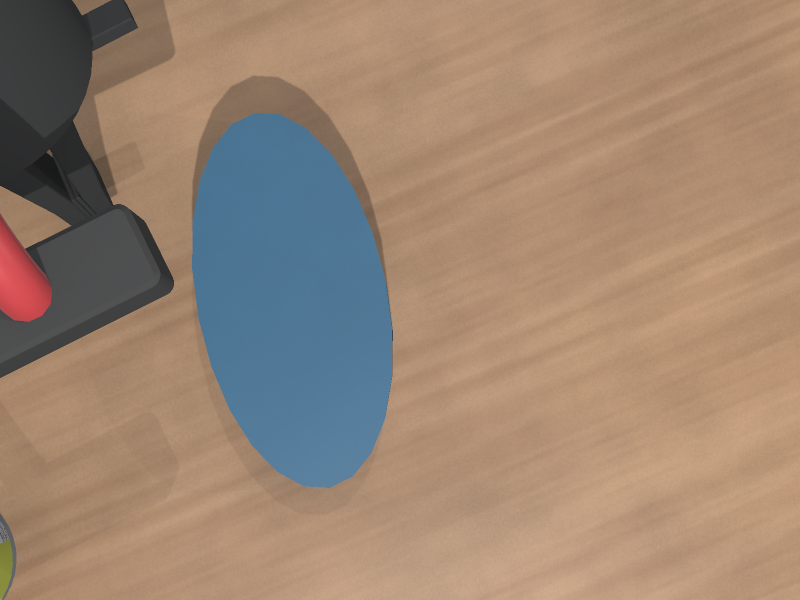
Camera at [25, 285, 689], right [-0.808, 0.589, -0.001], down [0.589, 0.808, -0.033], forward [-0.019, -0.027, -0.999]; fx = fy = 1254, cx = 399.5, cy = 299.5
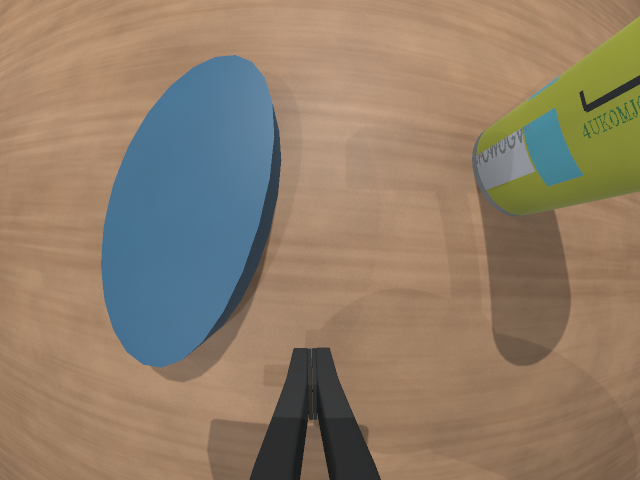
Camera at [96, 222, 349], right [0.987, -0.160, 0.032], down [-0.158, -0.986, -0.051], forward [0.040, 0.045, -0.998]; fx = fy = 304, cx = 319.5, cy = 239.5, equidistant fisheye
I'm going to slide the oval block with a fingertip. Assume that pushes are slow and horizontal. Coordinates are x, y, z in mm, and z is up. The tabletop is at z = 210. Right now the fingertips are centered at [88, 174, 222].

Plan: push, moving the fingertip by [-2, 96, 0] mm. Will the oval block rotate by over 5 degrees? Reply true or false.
true
